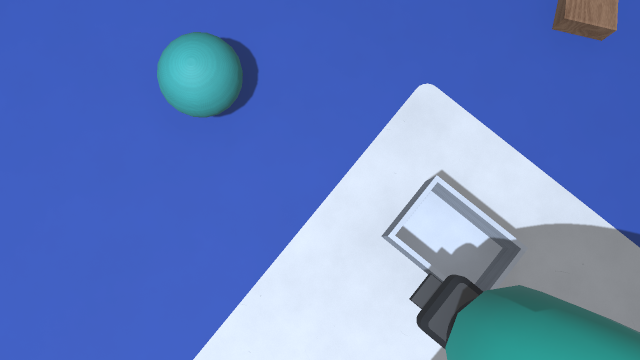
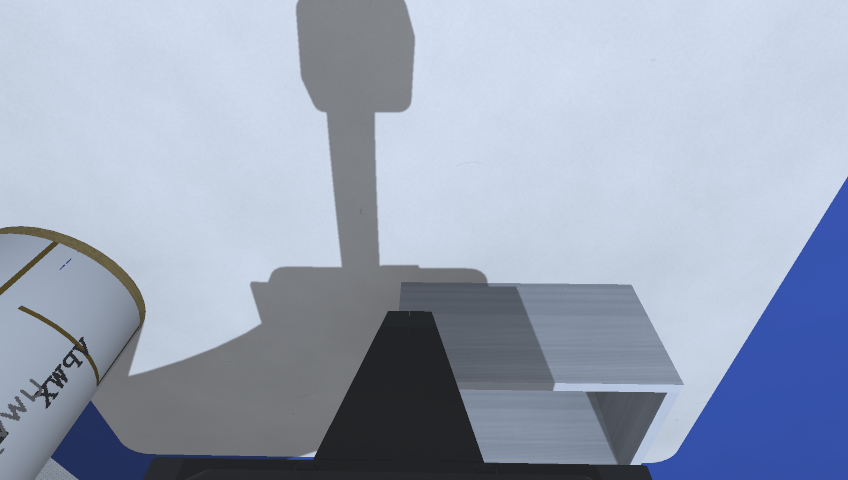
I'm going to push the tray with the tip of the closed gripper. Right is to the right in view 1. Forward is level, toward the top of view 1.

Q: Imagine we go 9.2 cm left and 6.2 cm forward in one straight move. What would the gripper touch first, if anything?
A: Nothing
